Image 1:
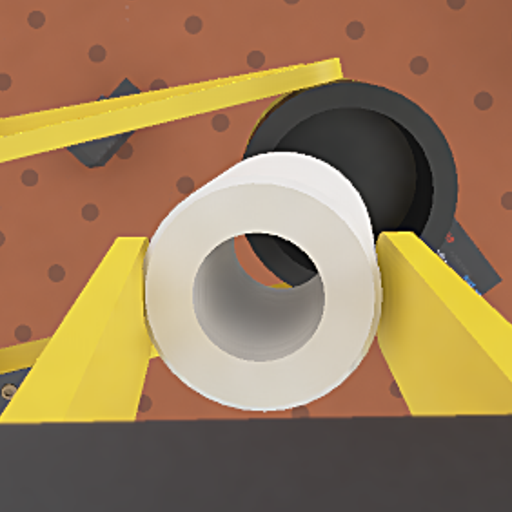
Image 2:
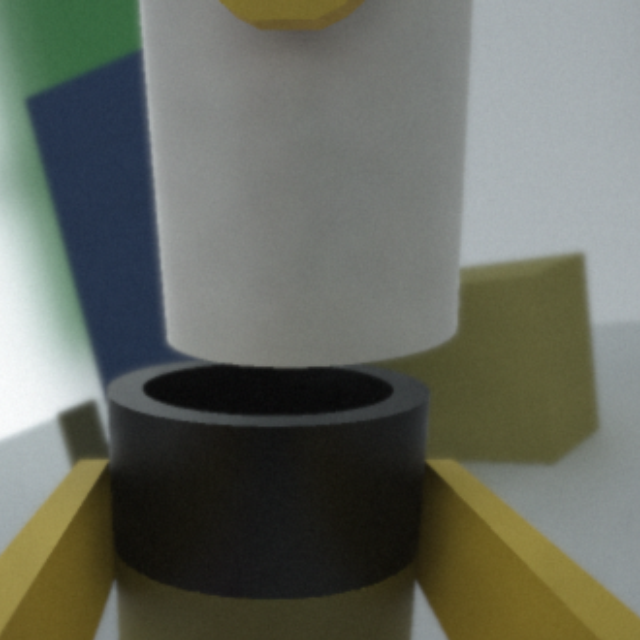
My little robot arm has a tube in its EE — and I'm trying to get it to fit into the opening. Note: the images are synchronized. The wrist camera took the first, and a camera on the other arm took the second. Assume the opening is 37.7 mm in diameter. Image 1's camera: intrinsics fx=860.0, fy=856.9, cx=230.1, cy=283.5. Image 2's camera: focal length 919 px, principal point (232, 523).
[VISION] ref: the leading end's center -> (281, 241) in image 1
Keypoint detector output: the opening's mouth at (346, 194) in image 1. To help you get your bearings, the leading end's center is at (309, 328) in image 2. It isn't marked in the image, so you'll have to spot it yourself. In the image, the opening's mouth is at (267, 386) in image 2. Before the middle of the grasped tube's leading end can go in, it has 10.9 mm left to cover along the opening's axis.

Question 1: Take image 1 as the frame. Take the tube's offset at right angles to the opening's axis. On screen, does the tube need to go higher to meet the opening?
Yes
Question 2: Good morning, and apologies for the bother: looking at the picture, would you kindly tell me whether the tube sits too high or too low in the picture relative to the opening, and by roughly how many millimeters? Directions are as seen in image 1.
Too low, by 8.4 mm
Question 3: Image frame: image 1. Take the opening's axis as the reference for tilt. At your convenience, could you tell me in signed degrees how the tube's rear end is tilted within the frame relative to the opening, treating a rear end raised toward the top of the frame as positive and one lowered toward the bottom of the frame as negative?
+2°
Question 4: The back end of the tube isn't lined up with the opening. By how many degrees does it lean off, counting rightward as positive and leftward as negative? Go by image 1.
-5°
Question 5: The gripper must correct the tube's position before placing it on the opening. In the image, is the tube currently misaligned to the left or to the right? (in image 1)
To the left
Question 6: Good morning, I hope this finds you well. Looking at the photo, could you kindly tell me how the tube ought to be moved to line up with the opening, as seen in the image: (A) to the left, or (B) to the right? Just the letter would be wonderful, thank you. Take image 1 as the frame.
B
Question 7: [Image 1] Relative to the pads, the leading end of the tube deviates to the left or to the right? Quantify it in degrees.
7 degrees right
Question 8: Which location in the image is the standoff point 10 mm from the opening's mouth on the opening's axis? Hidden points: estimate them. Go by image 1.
(350, 201)
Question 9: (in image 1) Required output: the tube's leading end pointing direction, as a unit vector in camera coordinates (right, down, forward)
[0.13, -0.22, 0.97]
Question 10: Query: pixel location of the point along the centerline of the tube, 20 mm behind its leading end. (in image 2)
(307, 164)
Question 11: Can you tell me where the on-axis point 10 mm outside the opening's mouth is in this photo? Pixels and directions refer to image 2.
(268, 318)
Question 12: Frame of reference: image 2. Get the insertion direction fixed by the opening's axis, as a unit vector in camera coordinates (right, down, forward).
[0.00, 0.94, 0.35]
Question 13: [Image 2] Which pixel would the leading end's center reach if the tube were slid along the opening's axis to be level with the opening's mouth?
(307, 410)
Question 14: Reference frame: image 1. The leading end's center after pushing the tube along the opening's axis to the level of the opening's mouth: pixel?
(281, 231)
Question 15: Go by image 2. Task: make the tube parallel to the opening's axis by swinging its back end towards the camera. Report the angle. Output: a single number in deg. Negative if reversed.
-4
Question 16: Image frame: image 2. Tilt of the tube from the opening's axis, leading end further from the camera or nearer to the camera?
further
